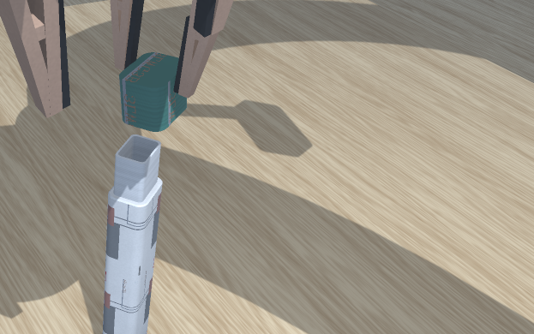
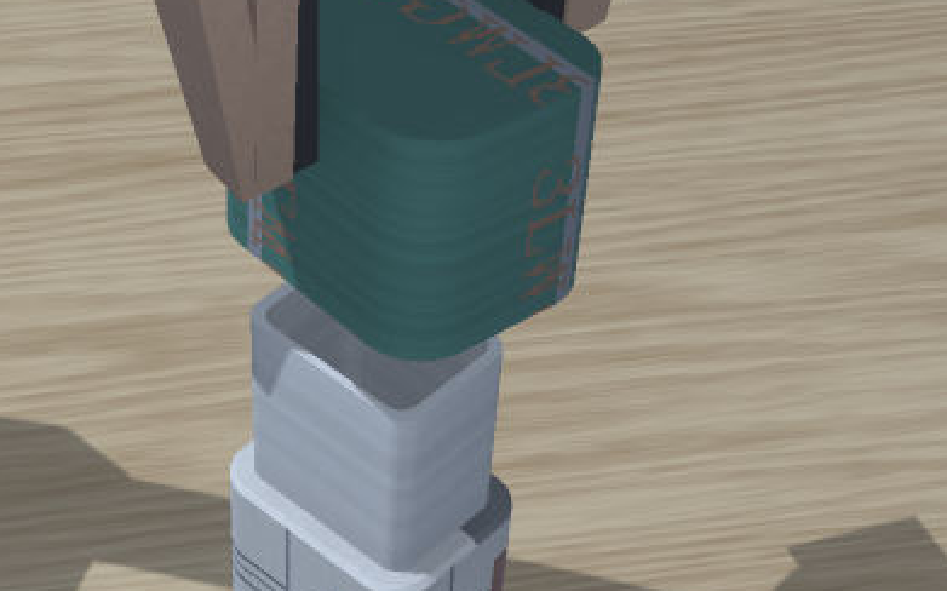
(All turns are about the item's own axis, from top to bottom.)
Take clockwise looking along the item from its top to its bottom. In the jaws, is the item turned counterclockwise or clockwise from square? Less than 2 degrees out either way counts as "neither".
counterclockwise
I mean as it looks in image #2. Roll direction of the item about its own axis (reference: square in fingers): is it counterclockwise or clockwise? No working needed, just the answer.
counterclockwise
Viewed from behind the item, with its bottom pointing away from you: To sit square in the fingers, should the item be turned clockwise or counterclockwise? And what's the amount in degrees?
3 degrees clockwise
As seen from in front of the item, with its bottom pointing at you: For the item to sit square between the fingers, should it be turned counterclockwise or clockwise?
counterclockwise
